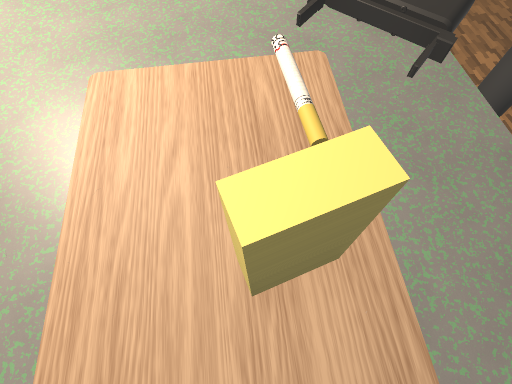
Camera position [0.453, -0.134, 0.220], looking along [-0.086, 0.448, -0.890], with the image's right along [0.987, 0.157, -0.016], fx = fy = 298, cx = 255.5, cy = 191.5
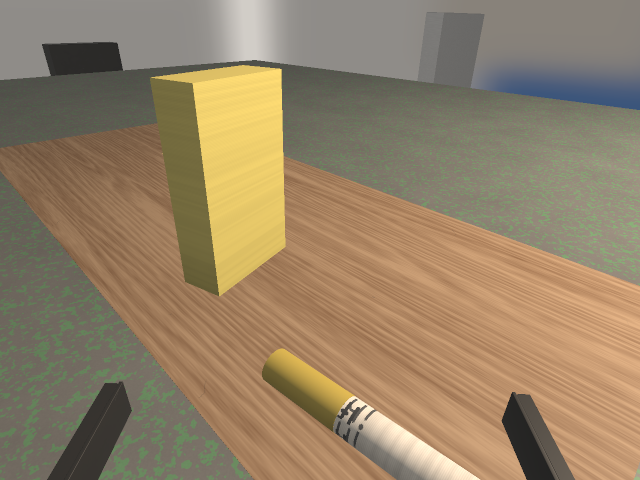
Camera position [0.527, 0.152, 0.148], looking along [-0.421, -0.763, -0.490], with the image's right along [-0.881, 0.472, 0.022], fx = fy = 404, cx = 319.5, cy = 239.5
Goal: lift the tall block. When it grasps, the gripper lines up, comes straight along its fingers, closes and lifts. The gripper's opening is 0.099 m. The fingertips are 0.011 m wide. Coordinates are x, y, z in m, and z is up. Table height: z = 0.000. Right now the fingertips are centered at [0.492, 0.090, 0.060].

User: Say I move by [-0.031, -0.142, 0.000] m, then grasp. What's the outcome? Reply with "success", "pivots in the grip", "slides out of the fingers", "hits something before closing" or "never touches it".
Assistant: success

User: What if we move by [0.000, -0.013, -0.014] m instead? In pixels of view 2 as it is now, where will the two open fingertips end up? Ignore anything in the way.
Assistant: [133, 396] and [458, 405]

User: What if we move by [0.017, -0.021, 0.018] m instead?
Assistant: [35, 313] and [413, 323]

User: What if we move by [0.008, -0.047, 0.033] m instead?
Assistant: [59, 217] and [387, 226]

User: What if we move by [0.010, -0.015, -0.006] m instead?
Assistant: [88, 386] and [432, 395]

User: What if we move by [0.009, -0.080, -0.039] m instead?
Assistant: [105, 332] and [324, 338]

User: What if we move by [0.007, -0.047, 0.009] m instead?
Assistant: [84, 282] and [382, 290]

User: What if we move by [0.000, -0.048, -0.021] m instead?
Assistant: [125, 341] and [388, 348]

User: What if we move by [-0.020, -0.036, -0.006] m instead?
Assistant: [179, 312] and [456, 319]
